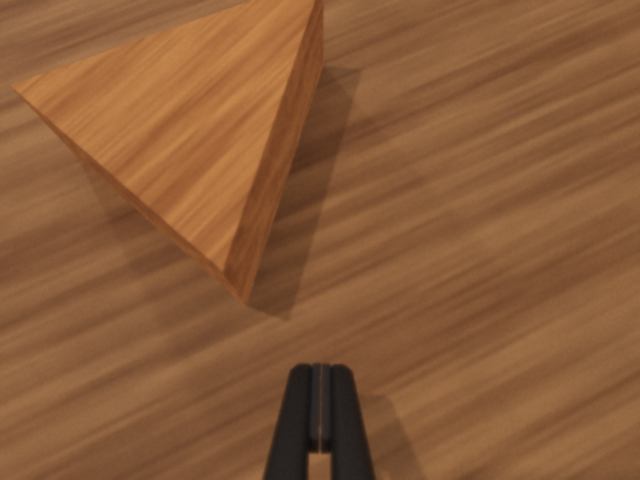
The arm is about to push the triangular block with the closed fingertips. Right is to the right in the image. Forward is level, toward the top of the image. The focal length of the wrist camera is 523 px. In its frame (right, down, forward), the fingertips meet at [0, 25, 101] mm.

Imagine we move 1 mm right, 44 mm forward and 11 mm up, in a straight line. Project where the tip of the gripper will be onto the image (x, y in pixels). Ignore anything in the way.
[324, 140]

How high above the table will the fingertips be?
41 mm

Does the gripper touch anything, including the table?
No.
